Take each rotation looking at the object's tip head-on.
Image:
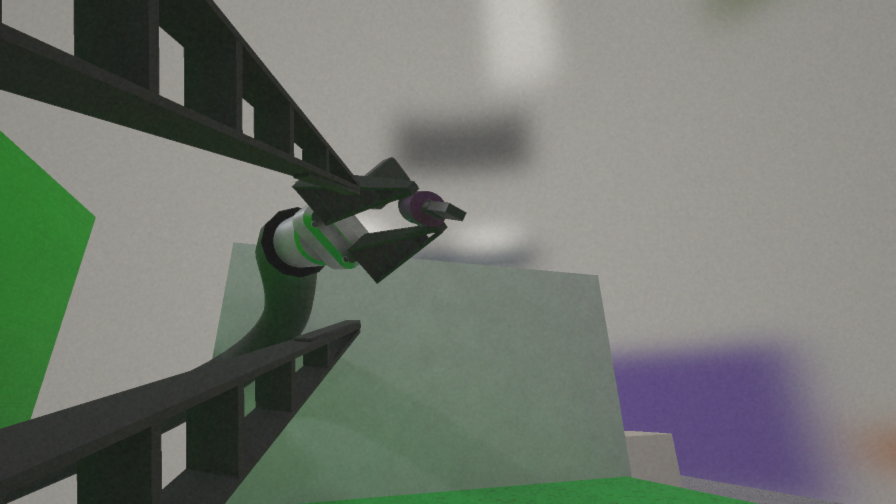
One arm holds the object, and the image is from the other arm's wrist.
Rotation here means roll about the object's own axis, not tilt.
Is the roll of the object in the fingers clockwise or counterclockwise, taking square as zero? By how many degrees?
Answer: 25 degrees counterclockwise
